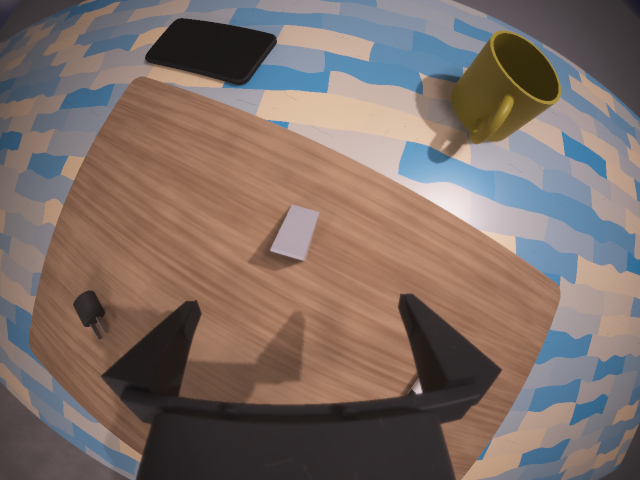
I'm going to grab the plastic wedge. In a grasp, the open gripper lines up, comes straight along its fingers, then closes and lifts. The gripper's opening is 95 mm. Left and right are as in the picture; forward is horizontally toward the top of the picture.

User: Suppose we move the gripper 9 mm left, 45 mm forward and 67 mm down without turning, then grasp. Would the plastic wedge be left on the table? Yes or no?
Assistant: Yes

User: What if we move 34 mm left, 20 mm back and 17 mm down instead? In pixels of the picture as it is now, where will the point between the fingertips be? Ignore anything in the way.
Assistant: (235, 336)

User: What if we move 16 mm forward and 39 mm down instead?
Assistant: (301, 269)

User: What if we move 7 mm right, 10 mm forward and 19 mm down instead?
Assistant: (312, 282)

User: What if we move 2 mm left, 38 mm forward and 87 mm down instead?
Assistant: (302, 239)

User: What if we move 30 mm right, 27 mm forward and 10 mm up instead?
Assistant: (365, 245)

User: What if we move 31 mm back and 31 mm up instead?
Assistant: (292, 399)

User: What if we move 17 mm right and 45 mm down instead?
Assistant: (330, 295)

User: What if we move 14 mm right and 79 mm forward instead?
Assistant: (326, 141)
